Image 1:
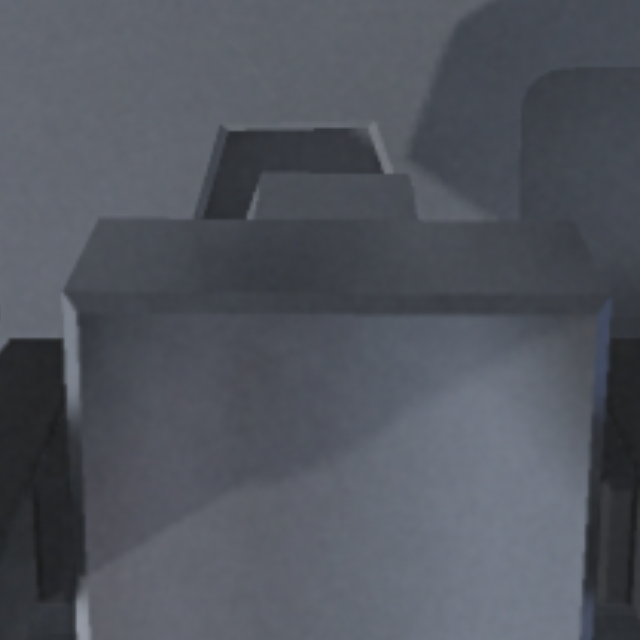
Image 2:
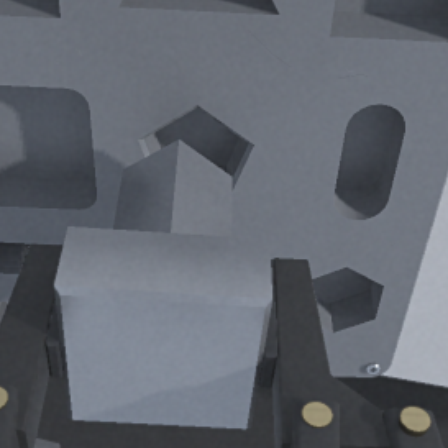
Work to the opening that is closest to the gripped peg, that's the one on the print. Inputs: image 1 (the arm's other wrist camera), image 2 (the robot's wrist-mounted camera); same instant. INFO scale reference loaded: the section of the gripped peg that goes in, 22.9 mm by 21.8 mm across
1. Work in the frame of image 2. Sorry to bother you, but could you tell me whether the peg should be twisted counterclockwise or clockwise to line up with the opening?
Counterclockwise

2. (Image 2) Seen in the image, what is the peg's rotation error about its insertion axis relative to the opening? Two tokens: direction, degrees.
clockwise 2

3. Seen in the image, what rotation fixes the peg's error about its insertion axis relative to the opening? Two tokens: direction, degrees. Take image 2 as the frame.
anticlockwise 2

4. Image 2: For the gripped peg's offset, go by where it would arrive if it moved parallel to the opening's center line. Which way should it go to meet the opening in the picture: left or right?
Right
